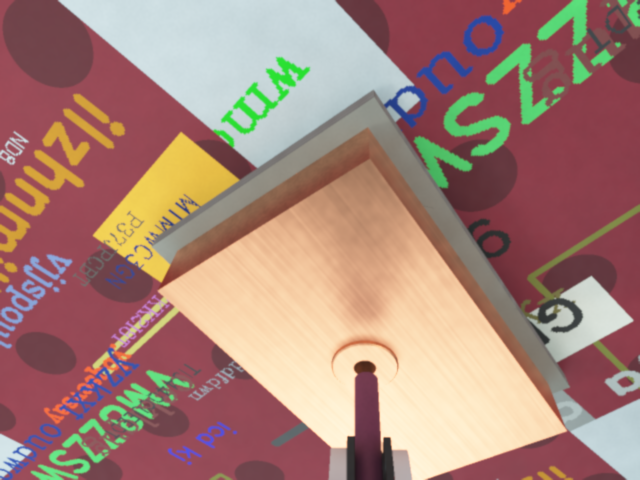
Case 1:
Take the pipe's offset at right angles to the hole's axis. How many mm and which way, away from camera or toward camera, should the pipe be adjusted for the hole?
5.8 mm away from the camera.
